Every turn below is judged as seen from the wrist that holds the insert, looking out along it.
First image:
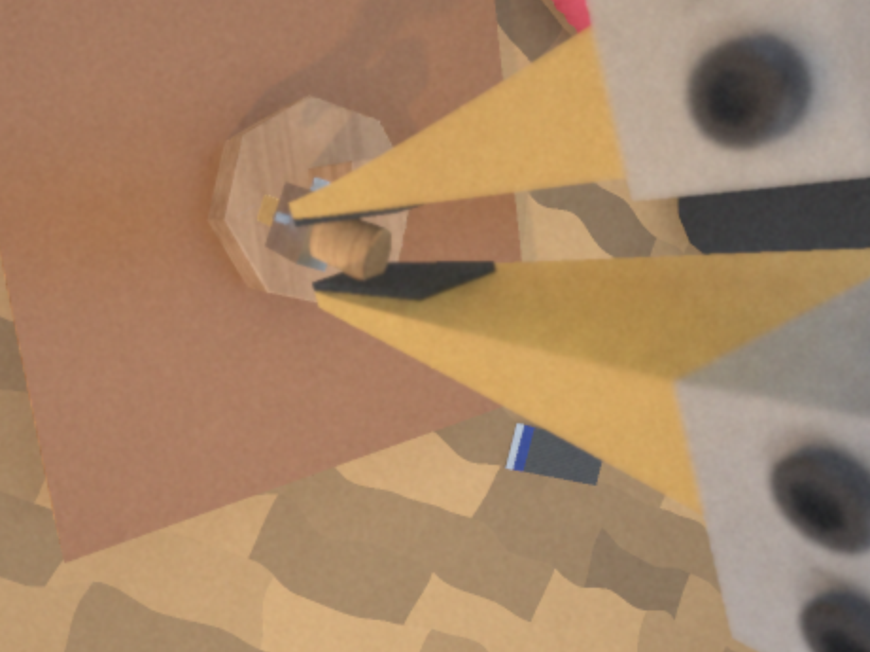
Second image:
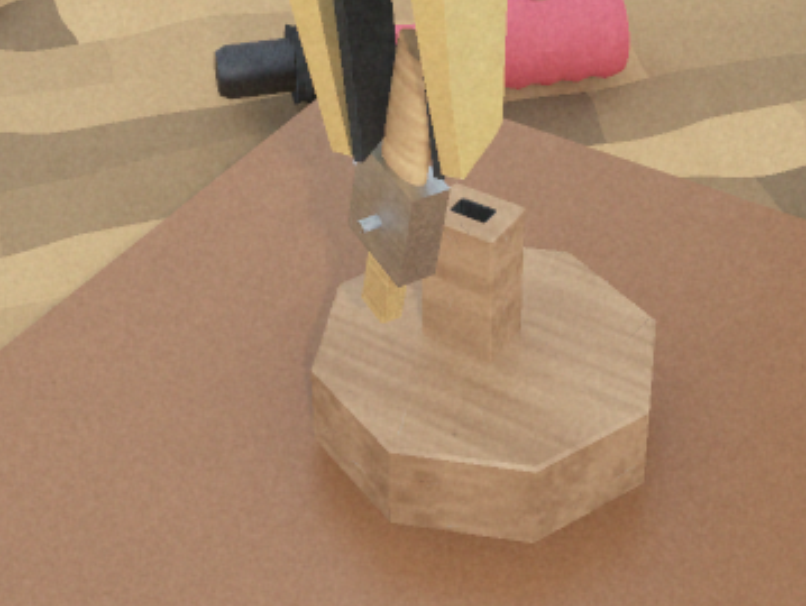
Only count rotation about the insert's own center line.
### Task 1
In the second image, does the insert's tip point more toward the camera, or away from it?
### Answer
away

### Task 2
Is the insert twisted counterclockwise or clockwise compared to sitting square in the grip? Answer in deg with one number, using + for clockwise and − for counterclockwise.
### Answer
+32
